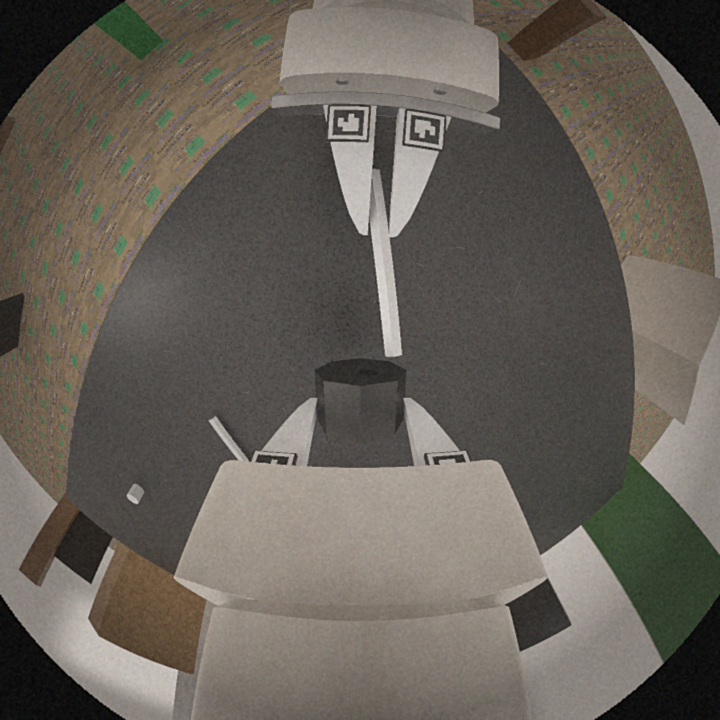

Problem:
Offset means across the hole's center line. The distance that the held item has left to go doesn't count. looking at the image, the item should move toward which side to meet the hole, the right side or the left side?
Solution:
the left side

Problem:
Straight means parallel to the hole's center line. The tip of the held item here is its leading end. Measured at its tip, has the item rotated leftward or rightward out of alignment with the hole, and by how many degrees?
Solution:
Rightward, 7°

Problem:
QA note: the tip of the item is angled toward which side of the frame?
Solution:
Right

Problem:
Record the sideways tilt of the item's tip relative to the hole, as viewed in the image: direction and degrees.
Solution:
Right, 7°
